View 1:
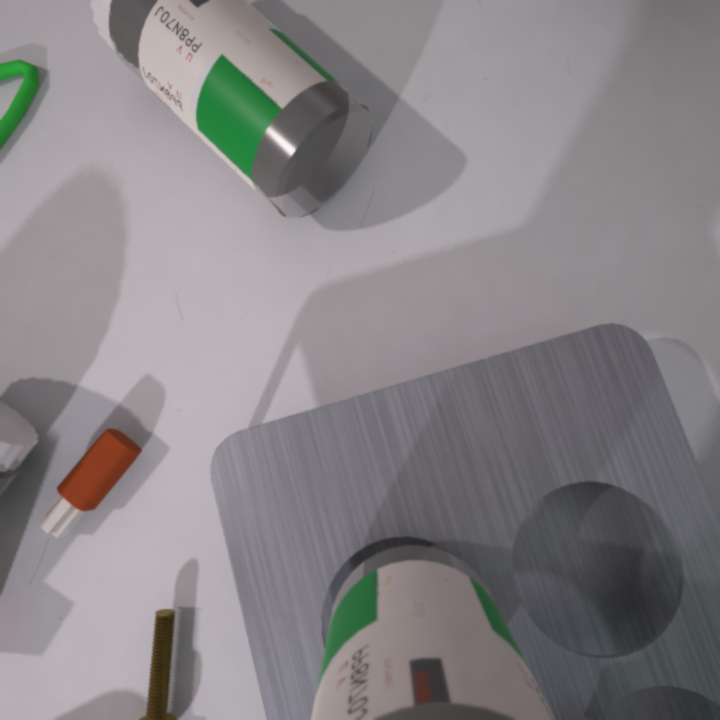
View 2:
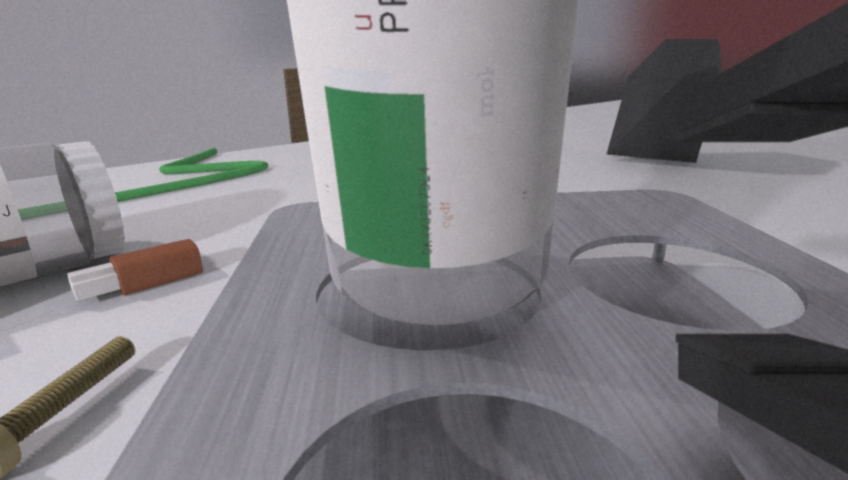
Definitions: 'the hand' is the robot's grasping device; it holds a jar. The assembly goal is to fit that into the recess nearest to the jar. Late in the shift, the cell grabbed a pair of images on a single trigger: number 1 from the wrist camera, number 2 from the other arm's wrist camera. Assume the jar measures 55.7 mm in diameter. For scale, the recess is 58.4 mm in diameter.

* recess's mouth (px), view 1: (405, 624)
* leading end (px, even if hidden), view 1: (414, 627)
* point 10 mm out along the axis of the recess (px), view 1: (406, 633)
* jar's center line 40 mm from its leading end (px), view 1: (424, 701)
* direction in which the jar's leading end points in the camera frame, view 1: [0.04, 0.02, 1.00]
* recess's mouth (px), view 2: (428, 286)
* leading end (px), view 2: (438, 260)
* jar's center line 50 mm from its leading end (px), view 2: (433, 59)
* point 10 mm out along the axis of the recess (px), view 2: (428, 252)
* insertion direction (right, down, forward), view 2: [0.01, 0.93, 0.37]
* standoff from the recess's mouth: 7.3 mm
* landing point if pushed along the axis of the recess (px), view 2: (438, 285)
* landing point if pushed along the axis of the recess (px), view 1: (412, 620)
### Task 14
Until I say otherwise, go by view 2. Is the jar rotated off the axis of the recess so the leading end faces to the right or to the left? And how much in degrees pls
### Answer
right, 1°
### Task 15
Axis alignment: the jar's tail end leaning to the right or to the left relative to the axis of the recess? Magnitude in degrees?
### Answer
left, 1°
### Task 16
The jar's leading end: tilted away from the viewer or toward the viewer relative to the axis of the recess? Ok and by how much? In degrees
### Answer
away, 9°
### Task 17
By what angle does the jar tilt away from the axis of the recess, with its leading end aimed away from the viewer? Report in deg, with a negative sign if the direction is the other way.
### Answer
9
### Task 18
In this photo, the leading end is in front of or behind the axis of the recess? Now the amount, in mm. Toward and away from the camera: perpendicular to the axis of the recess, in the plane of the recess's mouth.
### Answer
behind, 0.7 mm
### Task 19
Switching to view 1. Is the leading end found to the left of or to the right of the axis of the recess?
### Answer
right
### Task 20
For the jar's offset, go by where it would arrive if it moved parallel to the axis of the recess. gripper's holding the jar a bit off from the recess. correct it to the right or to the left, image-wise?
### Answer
to the left
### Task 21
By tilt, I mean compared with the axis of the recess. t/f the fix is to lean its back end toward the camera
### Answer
true
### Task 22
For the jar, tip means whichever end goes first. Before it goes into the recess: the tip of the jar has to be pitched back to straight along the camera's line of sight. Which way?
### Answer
Away from the lens
